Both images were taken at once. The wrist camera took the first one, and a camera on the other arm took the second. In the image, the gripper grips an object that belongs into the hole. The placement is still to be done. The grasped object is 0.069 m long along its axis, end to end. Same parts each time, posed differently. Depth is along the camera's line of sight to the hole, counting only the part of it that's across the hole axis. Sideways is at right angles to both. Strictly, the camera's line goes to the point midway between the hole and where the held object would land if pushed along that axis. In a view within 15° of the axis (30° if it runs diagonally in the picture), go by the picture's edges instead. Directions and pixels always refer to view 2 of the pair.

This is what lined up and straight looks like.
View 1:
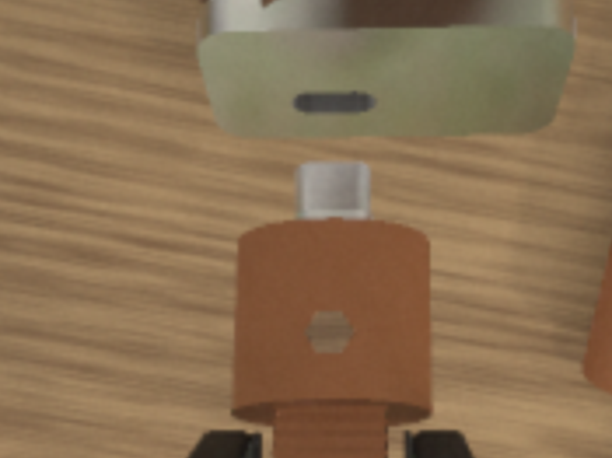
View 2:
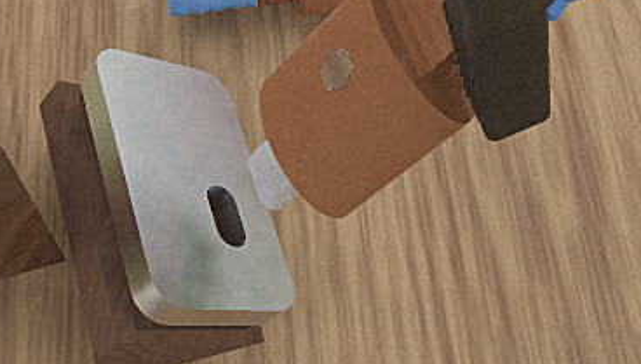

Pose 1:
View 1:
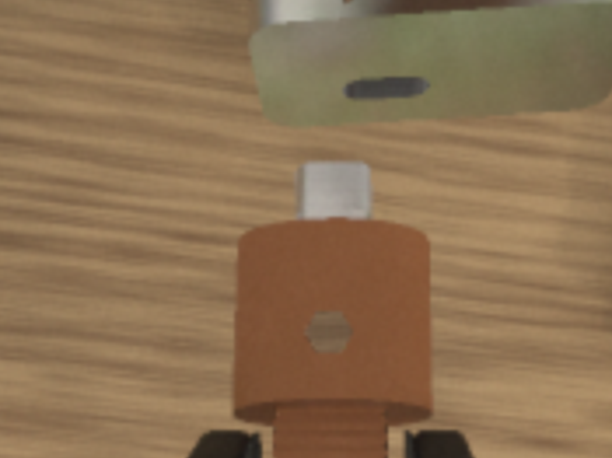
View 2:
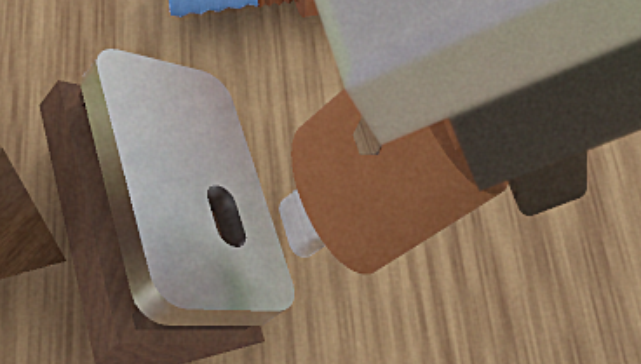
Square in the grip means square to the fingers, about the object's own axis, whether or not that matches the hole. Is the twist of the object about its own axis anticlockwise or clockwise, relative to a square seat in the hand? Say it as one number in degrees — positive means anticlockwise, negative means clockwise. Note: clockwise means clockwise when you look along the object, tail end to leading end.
0.7
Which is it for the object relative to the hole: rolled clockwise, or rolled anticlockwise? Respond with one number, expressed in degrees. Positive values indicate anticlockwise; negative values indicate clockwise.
0.7
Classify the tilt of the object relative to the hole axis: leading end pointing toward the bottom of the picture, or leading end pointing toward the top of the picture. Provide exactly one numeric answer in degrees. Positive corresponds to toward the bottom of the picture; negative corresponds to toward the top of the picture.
-1.2
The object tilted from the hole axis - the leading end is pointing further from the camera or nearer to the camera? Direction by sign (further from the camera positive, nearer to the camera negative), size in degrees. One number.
3.3
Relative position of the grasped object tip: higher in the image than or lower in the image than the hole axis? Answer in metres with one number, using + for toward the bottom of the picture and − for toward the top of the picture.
0.010
